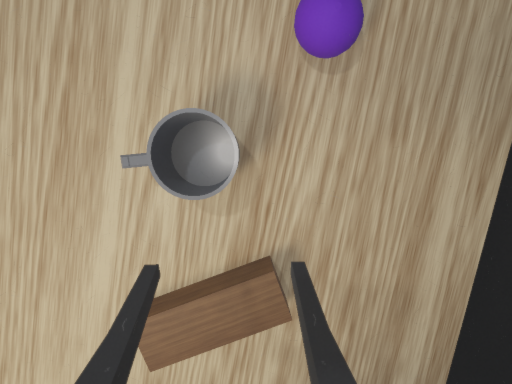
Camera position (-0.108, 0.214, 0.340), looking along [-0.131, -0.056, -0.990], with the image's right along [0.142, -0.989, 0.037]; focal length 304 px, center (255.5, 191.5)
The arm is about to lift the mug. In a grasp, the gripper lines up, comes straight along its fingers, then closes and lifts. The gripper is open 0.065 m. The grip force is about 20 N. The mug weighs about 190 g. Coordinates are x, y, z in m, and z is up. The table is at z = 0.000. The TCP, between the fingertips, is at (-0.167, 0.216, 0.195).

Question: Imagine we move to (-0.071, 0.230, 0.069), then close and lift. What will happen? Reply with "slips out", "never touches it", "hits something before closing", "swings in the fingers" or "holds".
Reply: hits something before closing

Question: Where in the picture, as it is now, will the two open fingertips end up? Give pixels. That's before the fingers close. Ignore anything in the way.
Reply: (194, 105) and (269, 104)

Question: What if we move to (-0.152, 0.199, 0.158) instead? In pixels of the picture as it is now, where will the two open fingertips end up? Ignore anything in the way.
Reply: (206, 226) and (311, 224)

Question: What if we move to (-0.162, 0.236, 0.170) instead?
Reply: (137, 240) and (251, 238)

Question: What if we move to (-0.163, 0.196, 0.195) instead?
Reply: (200, 266) and (330, 264)

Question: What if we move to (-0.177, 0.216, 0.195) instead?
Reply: (157, 289) and (287, 286)
